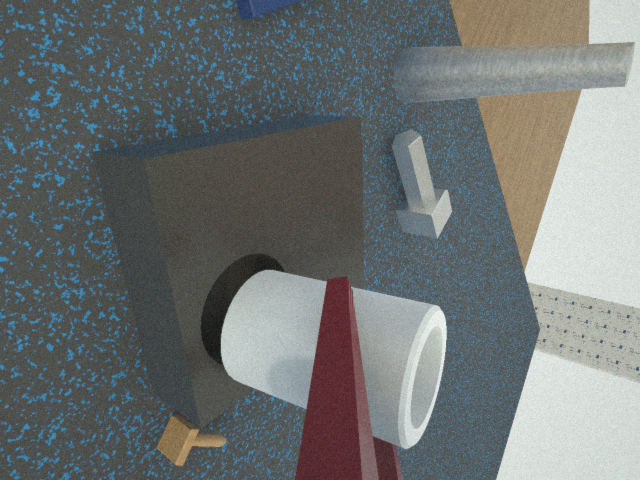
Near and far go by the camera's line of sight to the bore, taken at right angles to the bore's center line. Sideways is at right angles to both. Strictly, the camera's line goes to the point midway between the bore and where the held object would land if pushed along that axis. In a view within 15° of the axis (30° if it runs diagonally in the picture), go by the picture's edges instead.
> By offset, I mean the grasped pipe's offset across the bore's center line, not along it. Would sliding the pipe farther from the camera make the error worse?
Yes
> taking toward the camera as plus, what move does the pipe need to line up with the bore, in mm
+5.8 mm
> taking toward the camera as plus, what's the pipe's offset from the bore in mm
-5.8 mm
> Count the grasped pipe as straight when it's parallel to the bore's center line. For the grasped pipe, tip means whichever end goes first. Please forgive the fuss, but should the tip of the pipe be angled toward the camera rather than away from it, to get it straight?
No
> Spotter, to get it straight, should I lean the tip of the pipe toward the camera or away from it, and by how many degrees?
Away from the camera, 5.3°
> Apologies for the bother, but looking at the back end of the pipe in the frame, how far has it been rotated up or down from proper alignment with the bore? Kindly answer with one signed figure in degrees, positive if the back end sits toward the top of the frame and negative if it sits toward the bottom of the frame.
+5.7°
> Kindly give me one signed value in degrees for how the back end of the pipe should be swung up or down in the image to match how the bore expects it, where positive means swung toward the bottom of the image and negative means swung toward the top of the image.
+5.7°
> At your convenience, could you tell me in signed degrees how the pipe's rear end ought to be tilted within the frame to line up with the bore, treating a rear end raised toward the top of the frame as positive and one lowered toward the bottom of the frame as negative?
-5.7°
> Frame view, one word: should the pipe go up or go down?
up
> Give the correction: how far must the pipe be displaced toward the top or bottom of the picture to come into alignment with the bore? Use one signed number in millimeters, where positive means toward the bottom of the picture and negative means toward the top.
-3.2 mm
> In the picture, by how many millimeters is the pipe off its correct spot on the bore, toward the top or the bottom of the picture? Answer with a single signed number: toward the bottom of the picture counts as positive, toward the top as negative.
+3.2 mm
